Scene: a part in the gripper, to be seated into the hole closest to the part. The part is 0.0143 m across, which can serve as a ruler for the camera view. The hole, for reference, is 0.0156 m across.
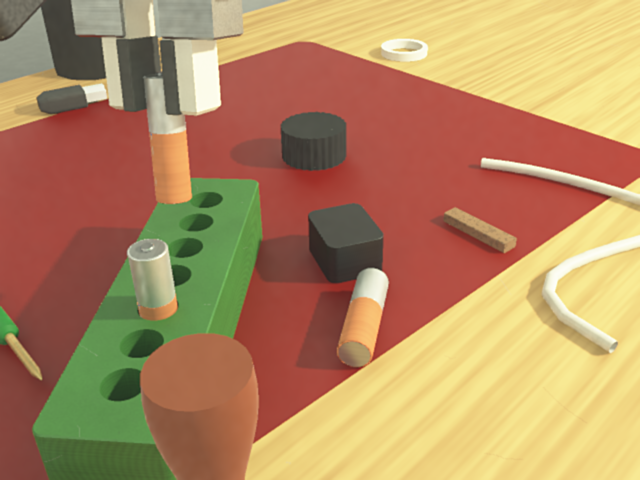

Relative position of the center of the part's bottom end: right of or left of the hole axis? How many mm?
1.5 mm left
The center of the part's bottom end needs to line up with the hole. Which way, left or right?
Right
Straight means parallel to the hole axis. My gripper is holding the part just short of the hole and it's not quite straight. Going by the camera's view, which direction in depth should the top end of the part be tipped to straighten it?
Toward the camera
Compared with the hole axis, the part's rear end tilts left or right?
Right
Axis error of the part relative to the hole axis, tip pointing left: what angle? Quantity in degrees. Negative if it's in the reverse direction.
3
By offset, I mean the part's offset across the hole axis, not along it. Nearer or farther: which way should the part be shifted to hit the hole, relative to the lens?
Nearer
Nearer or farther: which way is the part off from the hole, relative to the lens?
Farther
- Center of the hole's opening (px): (184, 247)
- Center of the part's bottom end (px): (174, 199)
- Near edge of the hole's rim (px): (186, 257)
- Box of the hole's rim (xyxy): [166, 237, 203, 257]
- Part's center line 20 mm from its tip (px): (169, 151)
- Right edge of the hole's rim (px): (203, 244)
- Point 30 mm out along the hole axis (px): (175, 185)
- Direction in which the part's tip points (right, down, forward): [0.02, 0.94, 0.35]
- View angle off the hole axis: 57°
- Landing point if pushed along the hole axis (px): (181, 246)
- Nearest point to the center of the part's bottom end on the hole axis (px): (177, 200)
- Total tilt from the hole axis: 13°
